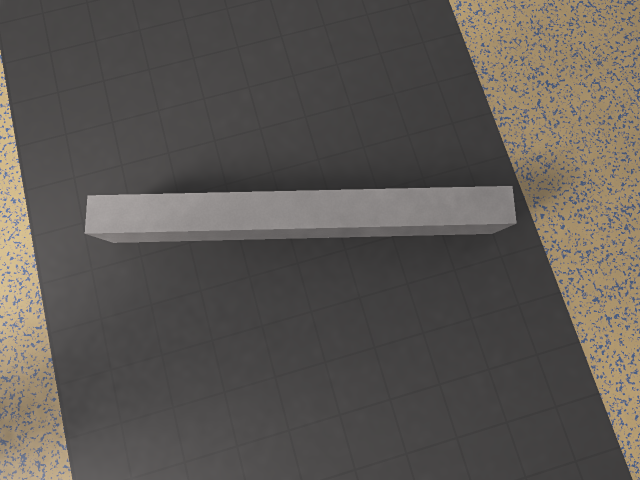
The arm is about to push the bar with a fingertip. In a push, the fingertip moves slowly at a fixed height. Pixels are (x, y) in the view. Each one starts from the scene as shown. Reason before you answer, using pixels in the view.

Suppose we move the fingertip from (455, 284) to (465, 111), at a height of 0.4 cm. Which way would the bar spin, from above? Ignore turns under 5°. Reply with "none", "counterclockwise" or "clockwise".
Center of mass: (302, 215)
Looking along the push, its line passes 7.7 cm right of the center of mass.
Pushing on the right turns it counterclockwise.
Answer: counterclockwise

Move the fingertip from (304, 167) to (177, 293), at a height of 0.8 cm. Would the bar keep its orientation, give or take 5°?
Center of mass: (302, 215)
Looking along the push, its line passes 1.7 cm right of the center of mass.
Pushing on the right turns it counterclockwise.
Answer: No

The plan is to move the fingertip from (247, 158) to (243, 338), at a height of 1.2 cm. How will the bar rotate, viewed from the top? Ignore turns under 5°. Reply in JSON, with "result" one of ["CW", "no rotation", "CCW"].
Center of mass: (302, 215)
Looking along the push, its line passes 2.7 cm right of the center of mass.
Pushing on the right turns it counterclockwise.
Answer: {"result": "CCW"}

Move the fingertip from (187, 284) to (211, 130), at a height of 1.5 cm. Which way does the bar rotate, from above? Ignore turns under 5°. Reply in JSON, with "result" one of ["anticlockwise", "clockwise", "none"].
Center of mass: (302, 215)
Looking along the push, its line passes 4.9 cm left of the center of mass.
Pushing on the left turns it clockwise.
Answer: {"result": "clockwise"}

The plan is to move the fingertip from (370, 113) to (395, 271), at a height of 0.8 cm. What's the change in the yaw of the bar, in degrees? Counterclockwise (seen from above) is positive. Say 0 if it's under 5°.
Center of mass: (302, 215)
Looking along the push, its line passes 4.1 cm left of the center of mass.
Pushing on the left turns it clockwise.
Answer: -26

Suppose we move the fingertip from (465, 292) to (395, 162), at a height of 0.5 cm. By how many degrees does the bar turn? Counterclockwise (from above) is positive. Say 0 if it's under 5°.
Center of mass: (302, 215)
Looking along the push, its line passes 5.5 cm right of the center of mass.
Pushing on the right turns it counterclockwise.
Answer: 26
